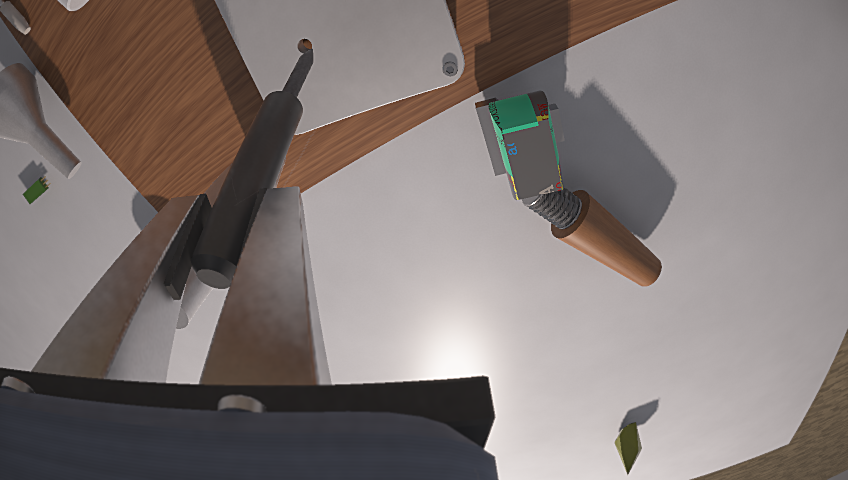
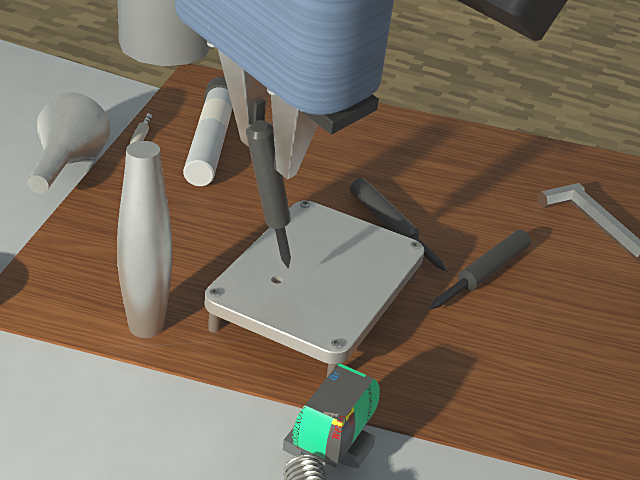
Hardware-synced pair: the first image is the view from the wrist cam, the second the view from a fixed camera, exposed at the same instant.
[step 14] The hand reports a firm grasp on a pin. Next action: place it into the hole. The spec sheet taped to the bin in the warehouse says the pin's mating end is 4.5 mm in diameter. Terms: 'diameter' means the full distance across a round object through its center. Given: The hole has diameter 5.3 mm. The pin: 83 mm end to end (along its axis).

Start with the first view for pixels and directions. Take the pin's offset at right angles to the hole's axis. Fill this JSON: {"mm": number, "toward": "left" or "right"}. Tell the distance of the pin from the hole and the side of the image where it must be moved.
{"mm": 6, "toward": "left"}
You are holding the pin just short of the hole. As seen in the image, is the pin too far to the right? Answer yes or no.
Yes
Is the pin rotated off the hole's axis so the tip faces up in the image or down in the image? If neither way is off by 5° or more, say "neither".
Up
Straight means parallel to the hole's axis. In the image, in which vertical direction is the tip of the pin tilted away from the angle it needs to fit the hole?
Up
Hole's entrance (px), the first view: (304, 46)
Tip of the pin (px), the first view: (312, 49)
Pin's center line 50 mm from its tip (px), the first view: (260, 156)
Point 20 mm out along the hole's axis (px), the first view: (285, 62)
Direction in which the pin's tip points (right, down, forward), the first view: [0.05, -0.81, 0.59]
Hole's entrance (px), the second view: (276, 279)
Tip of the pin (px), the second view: (288, 268)
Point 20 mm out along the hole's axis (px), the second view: (279, 244)
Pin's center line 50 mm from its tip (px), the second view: (271, 187)
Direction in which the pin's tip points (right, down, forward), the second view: [0.11, 0.68, 0.72]
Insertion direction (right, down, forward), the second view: [-0.09, 0.80, 0.59]
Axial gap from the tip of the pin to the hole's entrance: 10 mm
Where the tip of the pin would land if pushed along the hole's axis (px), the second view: (286, 285)
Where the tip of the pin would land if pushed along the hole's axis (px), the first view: (320, 42)
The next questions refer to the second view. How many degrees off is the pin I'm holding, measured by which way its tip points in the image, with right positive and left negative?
11°
